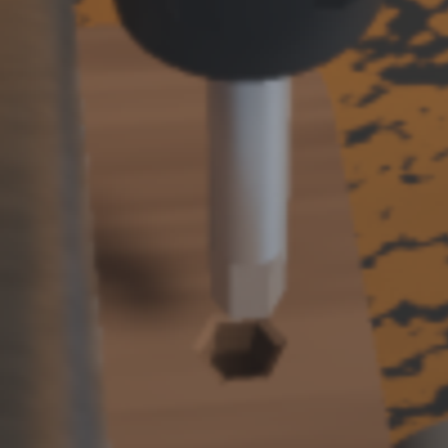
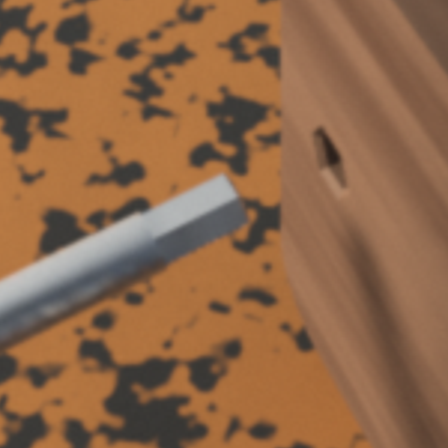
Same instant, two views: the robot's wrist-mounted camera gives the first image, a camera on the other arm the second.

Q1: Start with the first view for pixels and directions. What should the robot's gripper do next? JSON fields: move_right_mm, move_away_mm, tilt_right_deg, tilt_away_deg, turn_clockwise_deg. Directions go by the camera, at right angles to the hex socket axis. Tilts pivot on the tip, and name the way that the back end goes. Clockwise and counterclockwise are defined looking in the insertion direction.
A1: {"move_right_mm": 0.1, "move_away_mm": -0.2, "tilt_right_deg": 4, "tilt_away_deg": -6, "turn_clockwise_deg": -2}
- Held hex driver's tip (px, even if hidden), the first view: x=247, y=295
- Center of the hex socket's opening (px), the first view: x=240, y=345
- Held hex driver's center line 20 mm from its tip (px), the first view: x=248, y=171
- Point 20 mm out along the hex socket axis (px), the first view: x=254, y=252
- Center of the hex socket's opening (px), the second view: x=330, y=163
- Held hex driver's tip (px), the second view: x=237, y=198
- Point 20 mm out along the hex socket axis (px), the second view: x=156, y=227
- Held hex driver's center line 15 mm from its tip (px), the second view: x=108, y=263
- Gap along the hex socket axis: 1.09 cm
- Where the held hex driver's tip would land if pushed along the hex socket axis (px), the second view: x=330, y=164
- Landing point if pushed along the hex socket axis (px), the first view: x=239, y=344
